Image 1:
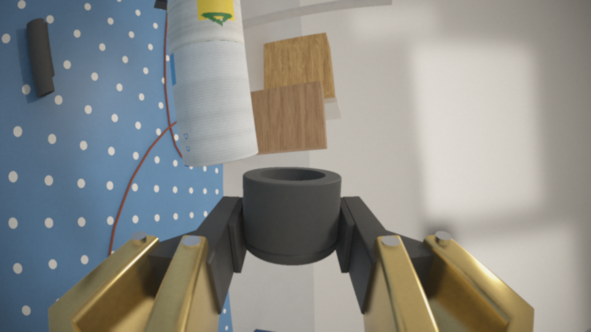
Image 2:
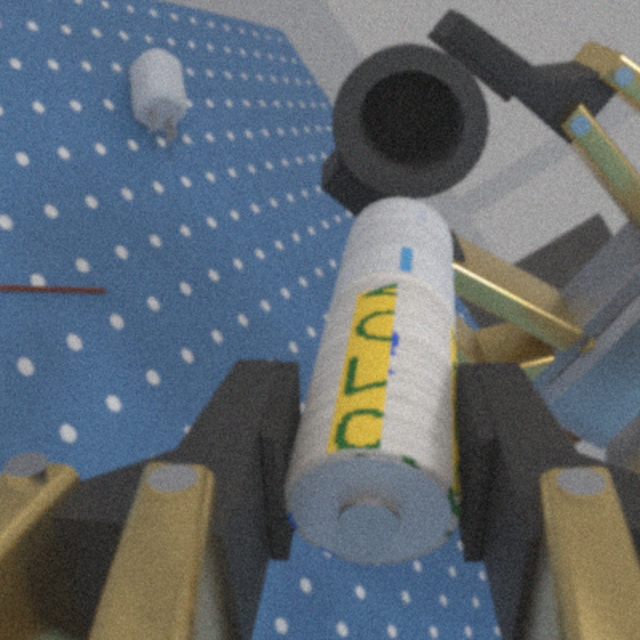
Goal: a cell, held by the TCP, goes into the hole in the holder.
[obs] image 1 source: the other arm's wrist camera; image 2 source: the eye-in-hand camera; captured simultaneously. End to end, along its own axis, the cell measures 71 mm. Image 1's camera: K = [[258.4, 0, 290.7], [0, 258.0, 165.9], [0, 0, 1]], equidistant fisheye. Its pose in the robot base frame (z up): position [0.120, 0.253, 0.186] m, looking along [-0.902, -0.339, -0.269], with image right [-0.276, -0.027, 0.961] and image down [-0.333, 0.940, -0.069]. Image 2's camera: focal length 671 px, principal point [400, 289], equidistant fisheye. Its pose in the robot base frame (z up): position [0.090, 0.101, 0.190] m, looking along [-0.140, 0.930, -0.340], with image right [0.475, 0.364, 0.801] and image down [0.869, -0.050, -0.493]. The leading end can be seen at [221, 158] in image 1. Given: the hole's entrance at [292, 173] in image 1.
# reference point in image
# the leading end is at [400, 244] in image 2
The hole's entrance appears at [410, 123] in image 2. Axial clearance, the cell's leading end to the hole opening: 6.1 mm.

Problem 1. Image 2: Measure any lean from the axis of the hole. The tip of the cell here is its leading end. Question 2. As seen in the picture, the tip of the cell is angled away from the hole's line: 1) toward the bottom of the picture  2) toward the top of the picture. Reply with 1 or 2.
2
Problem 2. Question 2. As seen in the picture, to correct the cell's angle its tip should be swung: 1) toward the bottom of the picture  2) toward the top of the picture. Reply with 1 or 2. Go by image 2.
1
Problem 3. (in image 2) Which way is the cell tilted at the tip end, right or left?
Right
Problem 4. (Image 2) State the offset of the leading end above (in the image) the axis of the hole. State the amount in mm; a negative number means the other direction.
-24
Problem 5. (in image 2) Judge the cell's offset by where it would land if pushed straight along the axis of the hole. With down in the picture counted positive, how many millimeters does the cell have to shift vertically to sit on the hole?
-24 mm
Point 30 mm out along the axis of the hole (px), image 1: [294, 81]
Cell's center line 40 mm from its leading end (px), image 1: [204, 20]
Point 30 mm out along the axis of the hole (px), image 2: [413, 149]
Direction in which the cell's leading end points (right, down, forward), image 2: [0.05, -0.51, 0.86]
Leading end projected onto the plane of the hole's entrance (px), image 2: [400, 235]
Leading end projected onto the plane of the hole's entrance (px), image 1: [221, 180]
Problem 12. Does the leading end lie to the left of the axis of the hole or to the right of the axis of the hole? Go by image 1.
Left
